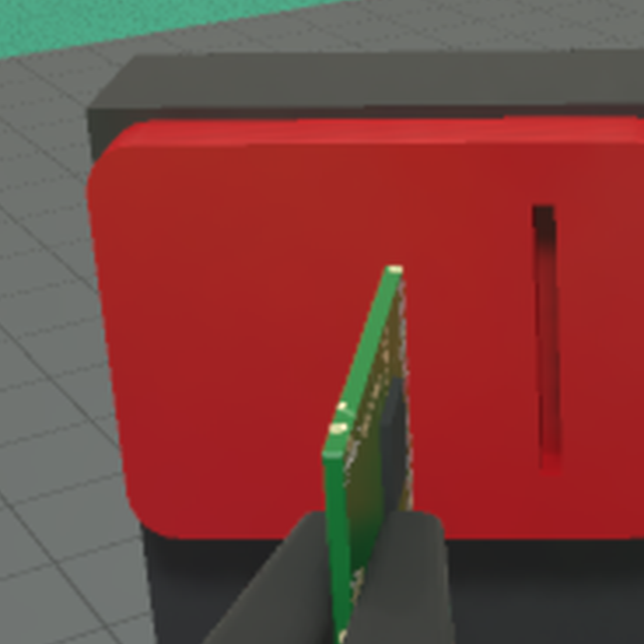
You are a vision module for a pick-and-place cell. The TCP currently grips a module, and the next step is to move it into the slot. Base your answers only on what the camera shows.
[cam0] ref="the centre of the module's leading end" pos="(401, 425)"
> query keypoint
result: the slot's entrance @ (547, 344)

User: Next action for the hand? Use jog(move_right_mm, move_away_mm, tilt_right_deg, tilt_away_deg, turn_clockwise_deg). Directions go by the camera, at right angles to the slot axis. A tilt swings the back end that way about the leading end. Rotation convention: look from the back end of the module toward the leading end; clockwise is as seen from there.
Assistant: jog(13.4, 4.9, 0, 0, -1)
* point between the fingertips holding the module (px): (374, 535)
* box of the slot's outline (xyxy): [532, 204, 562, 476]
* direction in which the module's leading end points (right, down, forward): [0.03, -0.41, 0.91]
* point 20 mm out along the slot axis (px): (538, 423)
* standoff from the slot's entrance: 35.5 mm
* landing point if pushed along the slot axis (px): (439, 284)
